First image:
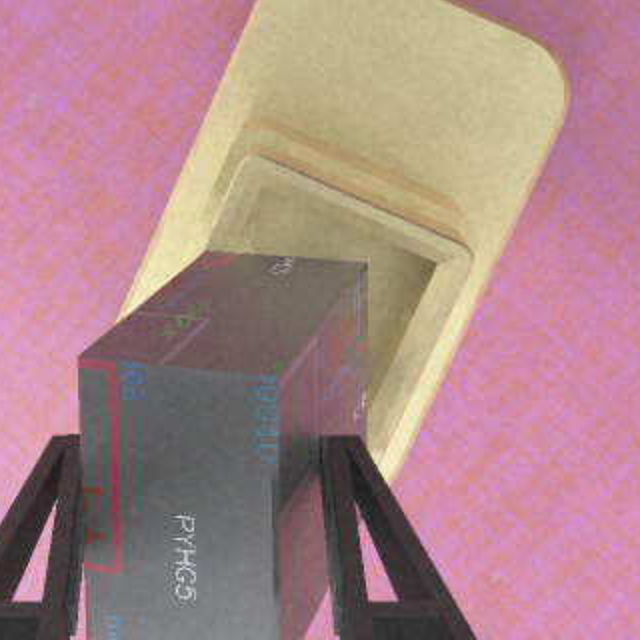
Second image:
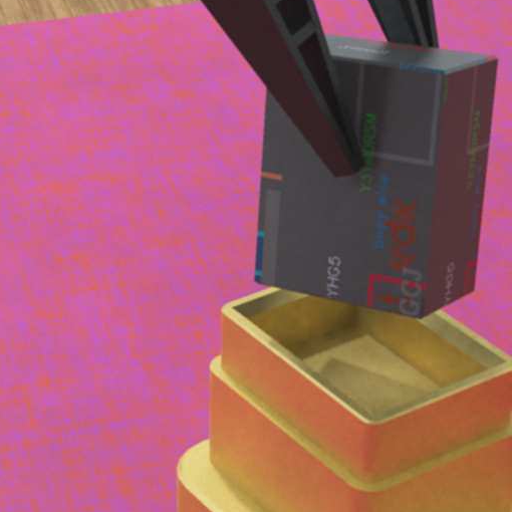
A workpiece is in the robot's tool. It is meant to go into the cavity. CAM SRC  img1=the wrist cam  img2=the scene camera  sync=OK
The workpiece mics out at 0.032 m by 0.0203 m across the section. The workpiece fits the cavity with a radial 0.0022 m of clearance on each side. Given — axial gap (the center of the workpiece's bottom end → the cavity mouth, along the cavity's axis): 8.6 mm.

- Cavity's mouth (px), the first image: (292, 353)
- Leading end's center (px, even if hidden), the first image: (287, 379)
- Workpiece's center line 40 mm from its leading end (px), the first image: (181, 518)
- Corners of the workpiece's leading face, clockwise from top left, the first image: (211, 253), (364, 265), (362, 505), (214, 487)
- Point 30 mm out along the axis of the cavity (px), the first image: (289, 419)
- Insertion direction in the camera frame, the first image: [0.06, -0.11, 0.99]
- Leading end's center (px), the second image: (363, 288)
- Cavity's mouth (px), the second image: (365, 333)
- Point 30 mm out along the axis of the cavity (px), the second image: (374, 183)
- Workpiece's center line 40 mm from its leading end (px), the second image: (382, 59)
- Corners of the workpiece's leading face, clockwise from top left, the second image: (258, 283), (311, 261), (469, 293), (420, 319)
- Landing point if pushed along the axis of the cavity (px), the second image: (360, 330)
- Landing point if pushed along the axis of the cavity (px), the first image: (288, 362)
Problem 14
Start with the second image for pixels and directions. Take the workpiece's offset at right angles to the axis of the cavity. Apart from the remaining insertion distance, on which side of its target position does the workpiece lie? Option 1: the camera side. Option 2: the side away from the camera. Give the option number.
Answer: 2
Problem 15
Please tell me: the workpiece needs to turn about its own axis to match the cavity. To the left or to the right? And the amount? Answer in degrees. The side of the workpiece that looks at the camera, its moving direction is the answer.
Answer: Left, 23°
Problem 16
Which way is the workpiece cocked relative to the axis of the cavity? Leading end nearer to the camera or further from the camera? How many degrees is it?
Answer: Nearer, 15°
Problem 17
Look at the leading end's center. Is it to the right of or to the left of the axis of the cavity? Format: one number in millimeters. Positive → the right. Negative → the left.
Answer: -0.8
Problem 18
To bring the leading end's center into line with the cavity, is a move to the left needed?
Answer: No
